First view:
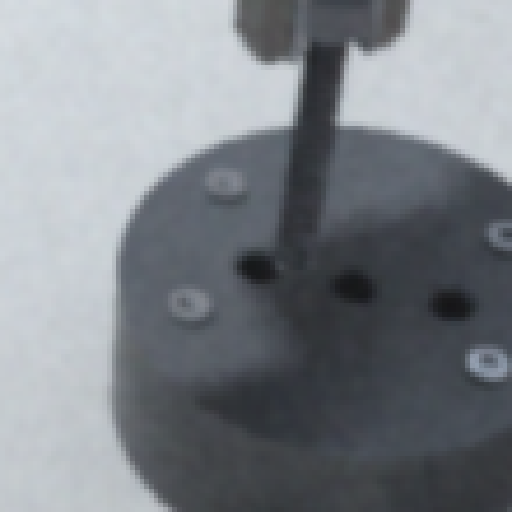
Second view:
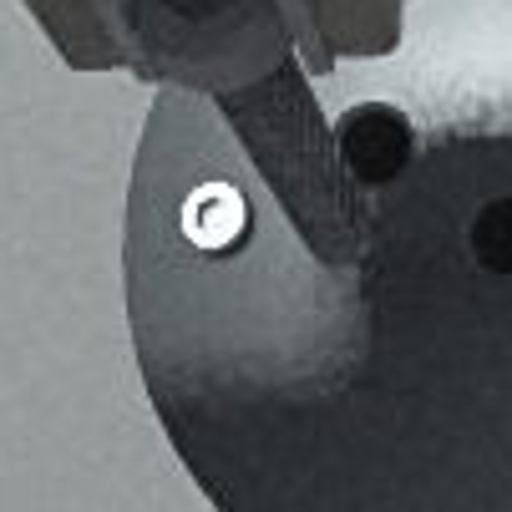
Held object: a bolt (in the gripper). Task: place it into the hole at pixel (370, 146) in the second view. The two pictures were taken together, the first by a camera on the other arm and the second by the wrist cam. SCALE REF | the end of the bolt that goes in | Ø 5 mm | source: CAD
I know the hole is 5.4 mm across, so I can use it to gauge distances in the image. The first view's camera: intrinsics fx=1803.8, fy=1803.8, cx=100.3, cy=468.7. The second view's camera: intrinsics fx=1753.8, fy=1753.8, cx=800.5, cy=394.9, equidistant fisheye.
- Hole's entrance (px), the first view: [258, 264]
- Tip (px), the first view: [294, 262]
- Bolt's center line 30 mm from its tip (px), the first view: [329, 27]
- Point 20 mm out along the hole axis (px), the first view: [275, 139]
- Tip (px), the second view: [341, 233]
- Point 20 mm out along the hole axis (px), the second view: [281, 64]
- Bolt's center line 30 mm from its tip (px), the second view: [225, 24]
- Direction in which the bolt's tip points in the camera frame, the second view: [-0.05, 0.26, 0.96]
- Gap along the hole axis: 8 mm
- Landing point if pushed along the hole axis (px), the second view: [372, 255]
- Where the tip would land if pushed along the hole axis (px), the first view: [286, 307]
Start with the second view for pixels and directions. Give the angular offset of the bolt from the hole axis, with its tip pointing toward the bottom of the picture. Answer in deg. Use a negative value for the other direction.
9
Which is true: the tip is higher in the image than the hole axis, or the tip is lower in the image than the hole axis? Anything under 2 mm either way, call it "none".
Lower
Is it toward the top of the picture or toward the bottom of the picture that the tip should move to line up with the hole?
Up
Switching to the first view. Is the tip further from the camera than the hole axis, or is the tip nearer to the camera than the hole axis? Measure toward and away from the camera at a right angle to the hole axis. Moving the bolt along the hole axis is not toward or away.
Nearer
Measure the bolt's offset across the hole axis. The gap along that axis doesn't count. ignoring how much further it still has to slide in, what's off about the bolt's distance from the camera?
it's too close
